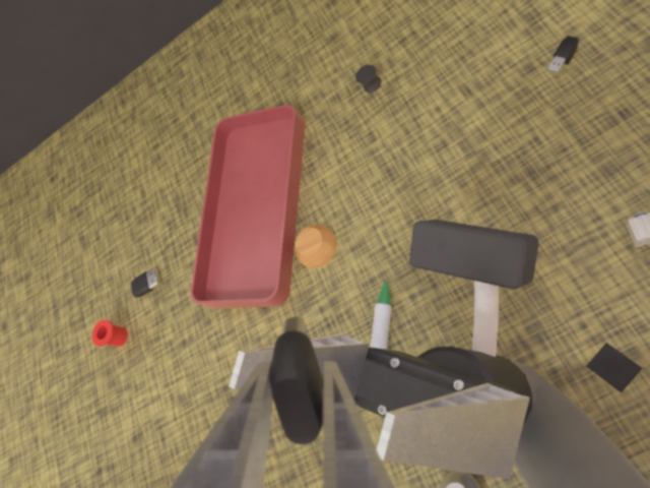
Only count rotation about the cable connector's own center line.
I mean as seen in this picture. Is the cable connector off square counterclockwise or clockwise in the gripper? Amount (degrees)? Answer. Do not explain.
Counterclockwise, 15°
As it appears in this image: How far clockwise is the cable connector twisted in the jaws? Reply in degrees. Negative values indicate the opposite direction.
-15
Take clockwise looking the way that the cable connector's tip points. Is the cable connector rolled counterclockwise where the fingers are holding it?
Yes
